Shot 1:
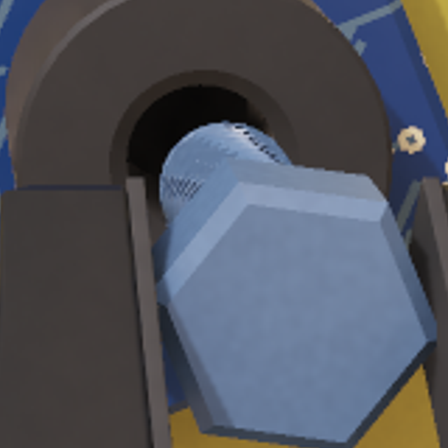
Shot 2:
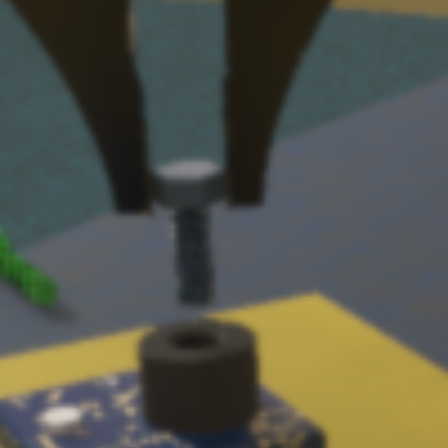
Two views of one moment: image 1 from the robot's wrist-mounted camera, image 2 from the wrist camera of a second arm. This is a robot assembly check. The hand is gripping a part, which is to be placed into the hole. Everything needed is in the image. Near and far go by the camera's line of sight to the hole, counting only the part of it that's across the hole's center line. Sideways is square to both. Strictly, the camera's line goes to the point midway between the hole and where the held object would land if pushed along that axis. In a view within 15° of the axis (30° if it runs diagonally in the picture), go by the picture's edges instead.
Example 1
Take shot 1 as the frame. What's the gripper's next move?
Move the part 0.5 mm left. Then guide it straight in.
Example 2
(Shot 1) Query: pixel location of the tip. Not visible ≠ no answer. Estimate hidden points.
(225, 186)
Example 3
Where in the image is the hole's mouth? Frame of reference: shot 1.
(204, 163)
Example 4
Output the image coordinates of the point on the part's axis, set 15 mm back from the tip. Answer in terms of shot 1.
(263, 260)
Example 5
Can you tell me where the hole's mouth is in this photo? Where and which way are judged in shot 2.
(196, 338)
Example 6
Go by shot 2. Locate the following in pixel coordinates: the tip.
(195, 300)
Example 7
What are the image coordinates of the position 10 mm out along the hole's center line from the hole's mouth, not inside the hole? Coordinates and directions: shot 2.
(193, 288)
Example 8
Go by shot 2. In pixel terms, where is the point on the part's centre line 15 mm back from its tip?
(190, 224)
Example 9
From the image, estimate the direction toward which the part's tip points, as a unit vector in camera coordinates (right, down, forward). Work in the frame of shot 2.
[0.00, 0.93, 0.36]
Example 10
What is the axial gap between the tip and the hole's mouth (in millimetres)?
7.4
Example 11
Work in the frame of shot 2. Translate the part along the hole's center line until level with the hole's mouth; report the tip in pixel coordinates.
(198, 337)
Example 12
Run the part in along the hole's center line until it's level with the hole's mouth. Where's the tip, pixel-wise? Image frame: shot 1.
(209, 155)
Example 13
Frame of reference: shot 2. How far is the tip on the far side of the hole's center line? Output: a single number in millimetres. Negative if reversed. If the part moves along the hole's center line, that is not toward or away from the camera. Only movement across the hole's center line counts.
0.5
